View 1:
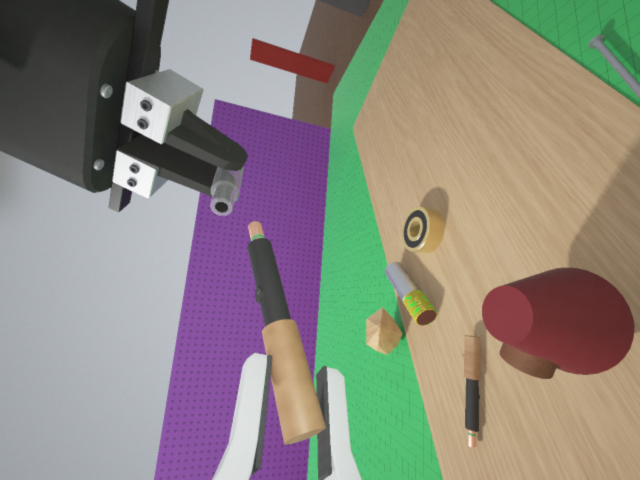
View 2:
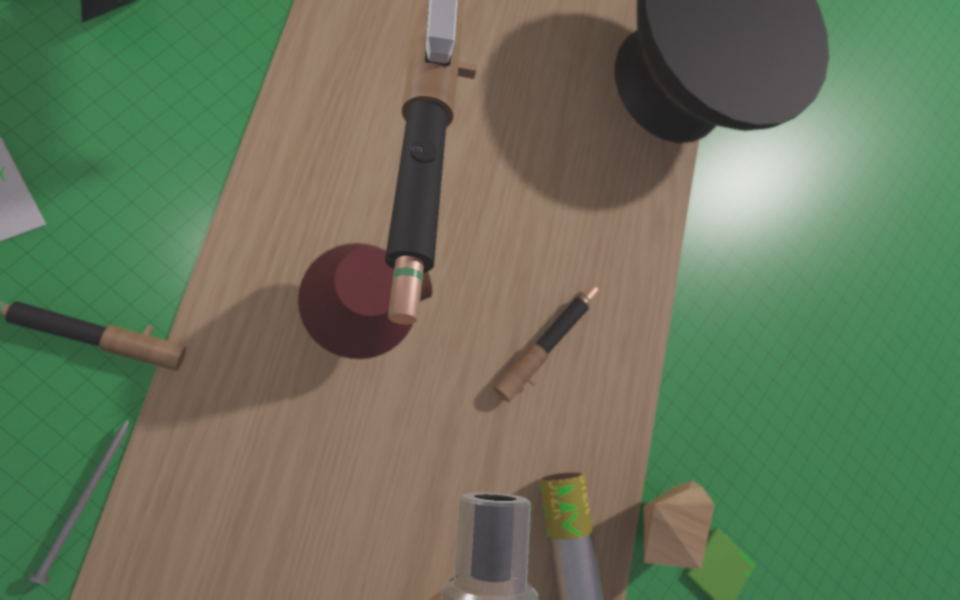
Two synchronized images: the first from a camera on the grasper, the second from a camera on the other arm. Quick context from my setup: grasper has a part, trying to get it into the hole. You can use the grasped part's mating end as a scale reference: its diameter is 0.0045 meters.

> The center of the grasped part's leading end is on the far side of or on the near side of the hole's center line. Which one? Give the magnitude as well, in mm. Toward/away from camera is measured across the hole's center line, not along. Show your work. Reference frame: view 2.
View 2: tip at (402, 319), hole at (495, 497)
View 1: tip at (254, 225), hole at (221, 207)
Let g be the gap along the axis, d the offset away from view 2's camera, and s the offset to the right in view 2
s ≈ -14.9 mm
In view 2 it looks 25.2 mm out along the axis: 0.99 g + 0.14 d + 0.01 s = 25.2
In view 1 it looks 12.1 mm across the axis (right is positive): 0.99 d - 0.13 s = 12.1
Solving: g = 24.2 mm, d = 10.3 mm
Answer: far side, 10.3 mm
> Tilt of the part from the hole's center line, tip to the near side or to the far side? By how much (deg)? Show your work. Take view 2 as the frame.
If it were straight, the part would be seen about 98° from end-on
It's seen about 111° from end-on
Its tail end leans 111 - 98 = 13° to the far side, so its tip points to the near side
Answer: near side, 13 deg
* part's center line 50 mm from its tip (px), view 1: (288, 364)
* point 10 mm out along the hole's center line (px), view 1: (218, 221)
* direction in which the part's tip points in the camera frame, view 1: [-0.30, -0.74, 0.61]
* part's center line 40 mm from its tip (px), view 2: (427, 114)
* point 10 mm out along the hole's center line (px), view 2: (499, 420)
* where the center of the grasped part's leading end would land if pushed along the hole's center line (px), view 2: (388, 481)
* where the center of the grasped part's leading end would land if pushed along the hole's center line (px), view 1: (257, 189)
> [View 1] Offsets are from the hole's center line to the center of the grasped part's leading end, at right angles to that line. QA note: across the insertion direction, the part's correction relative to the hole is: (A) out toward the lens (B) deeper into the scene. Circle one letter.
B
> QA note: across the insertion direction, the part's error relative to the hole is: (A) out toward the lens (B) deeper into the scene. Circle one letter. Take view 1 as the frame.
A
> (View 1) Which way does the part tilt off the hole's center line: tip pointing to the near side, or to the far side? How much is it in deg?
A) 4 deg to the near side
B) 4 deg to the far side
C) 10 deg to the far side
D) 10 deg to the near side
A
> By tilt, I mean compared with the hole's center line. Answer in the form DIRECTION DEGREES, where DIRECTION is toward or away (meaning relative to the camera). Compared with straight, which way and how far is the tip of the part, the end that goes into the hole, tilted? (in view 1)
toward 4
